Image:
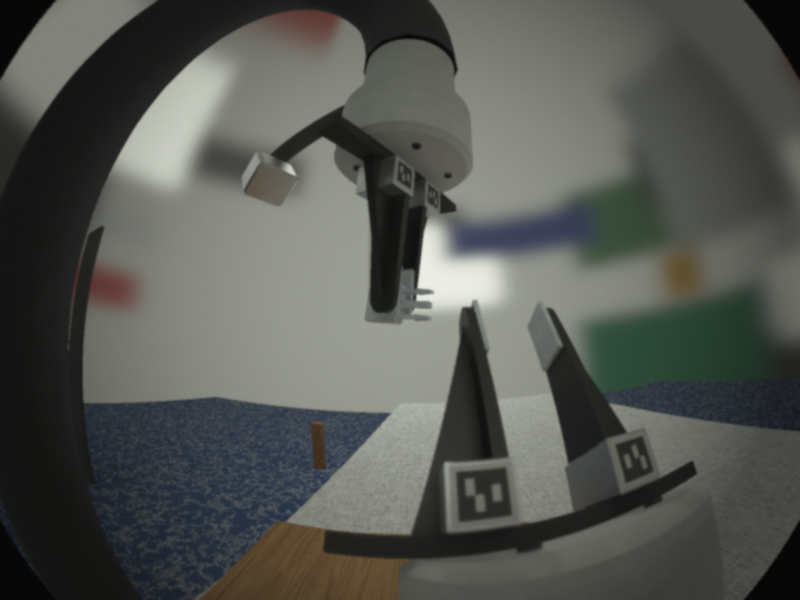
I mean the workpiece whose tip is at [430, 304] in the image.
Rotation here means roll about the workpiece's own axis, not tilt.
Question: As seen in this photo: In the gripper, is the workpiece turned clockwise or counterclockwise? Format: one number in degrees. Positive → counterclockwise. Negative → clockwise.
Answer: -7
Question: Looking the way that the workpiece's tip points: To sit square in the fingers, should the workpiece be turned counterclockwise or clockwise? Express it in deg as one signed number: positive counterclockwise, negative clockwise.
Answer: -7
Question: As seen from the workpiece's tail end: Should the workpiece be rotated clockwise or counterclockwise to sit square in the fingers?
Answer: Clockwise
